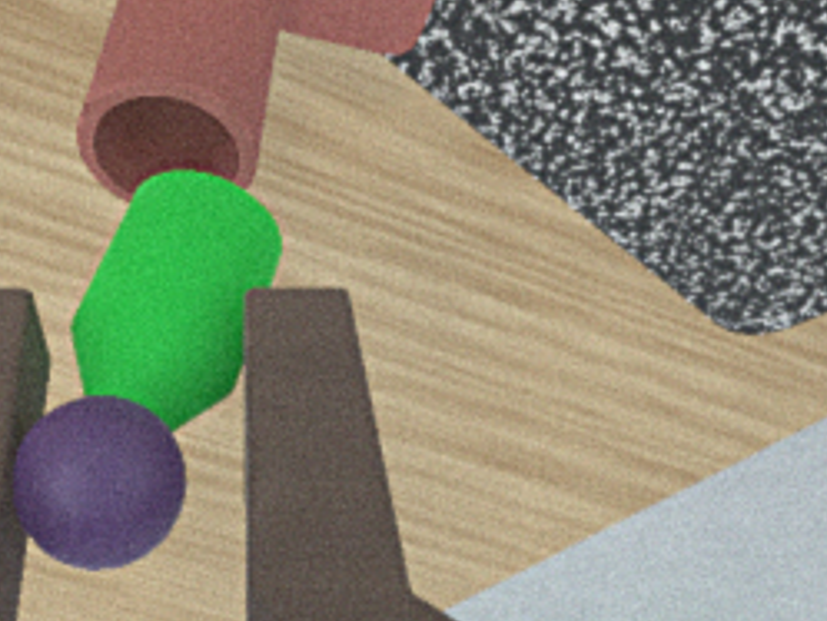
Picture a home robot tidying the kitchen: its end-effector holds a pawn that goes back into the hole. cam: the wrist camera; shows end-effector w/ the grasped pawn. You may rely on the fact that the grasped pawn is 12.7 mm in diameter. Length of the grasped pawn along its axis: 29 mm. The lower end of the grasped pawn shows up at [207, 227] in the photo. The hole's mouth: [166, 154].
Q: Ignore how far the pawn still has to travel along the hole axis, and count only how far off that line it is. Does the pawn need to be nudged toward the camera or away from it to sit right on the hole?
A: Away from it
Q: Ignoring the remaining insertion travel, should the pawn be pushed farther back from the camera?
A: Yes.
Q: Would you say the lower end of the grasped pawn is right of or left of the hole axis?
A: Right
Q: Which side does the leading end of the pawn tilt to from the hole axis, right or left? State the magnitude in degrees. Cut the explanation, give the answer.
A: 9 degrees right
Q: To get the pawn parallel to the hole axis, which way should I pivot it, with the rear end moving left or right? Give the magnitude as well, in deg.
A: 9 degrees right
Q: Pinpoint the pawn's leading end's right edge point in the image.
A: [276, 251]
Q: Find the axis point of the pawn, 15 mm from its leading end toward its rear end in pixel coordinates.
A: [144, 376]
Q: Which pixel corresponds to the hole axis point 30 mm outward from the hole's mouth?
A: [93, 456]
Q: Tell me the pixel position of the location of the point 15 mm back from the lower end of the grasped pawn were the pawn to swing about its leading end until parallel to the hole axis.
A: [177, 383]
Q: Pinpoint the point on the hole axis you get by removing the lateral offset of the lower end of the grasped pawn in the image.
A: [146, 234]
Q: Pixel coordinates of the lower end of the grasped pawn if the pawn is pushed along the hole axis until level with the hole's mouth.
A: [223, 146]
